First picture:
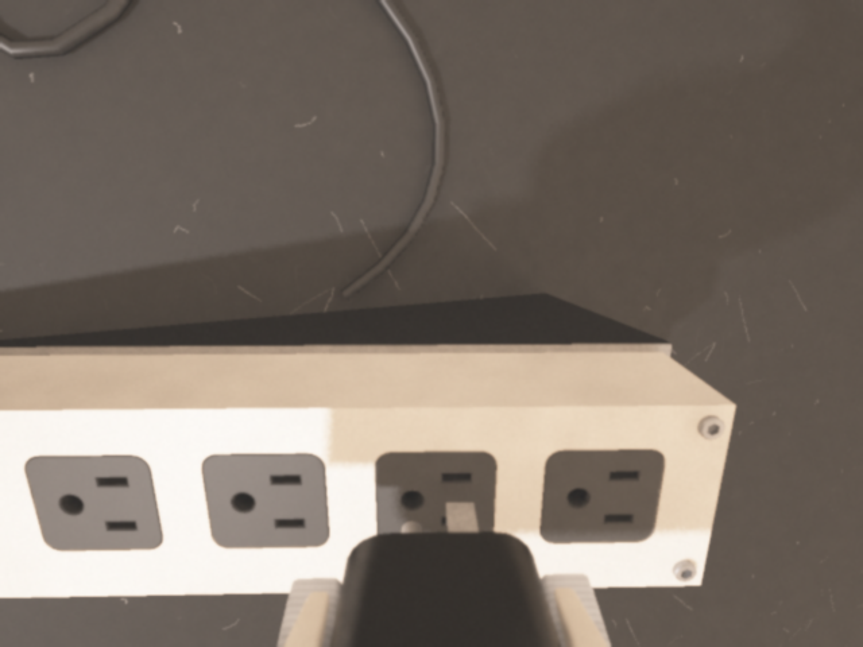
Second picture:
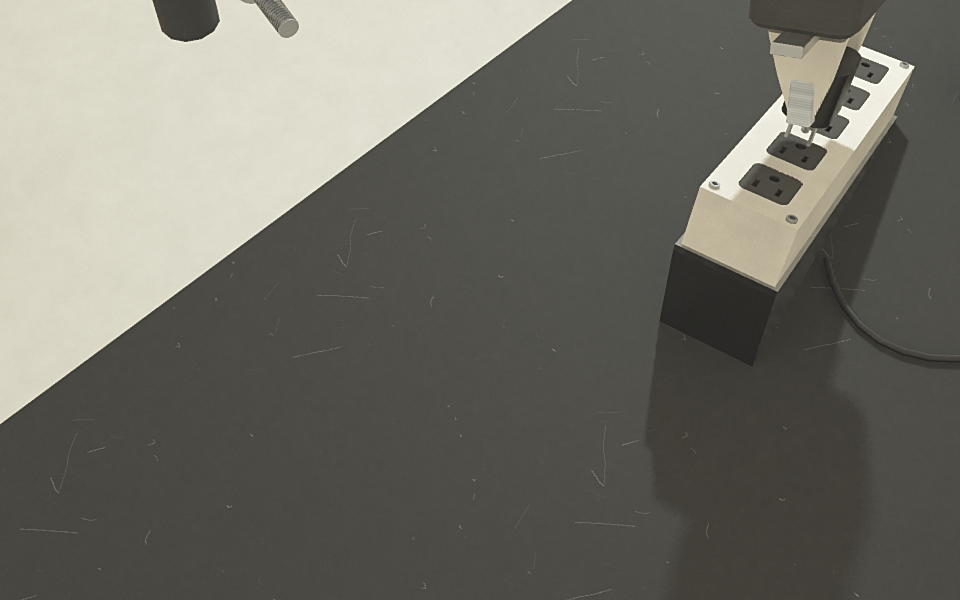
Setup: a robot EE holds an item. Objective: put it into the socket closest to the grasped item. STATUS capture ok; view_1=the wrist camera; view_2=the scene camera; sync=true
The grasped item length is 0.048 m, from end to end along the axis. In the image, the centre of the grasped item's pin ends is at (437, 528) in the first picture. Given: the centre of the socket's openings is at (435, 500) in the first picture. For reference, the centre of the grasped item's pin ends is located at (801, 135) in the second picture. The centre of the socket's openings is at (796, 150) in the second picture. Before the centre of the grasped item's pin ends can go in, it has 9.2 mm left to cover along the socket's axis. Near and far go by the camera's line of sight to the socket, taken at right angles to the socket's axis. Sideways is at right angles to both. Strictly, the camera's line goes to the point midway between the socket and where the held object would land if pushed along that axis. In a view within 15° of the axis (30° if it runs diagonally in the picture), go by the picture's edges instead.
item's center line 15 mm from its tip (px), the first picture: (439, 578)
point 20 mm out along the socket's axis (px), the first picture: (438, 559)
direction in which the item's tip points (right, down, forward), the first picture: [-0.03, -0.29, 0.96]
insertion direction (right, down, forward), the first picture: [-0.03, -0.29, 0.96]
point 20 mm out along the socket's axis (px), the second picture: (809, 119)
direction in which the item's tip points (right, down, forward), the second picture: [-0.15, 0.75, 0.64]
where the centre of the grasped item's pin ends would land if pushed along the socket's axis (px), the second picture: (795, 150)
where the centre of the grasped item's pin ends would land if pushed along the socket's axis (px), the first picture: (435, 503)

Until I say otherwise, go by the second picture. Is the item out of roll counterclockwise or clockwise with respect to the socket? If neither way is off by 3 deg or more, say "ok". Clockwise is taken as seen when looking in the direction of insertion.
ok

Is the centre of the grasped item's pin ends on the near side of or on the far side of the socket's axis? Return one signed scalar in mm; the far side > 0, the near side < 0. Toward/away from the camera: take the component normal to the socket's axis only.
0.1

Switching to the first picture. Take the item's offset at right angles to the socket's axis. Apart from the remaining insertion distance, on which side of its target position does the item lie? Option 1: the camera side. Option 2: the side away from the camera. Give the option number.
2

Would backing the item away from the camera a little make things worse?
Yes
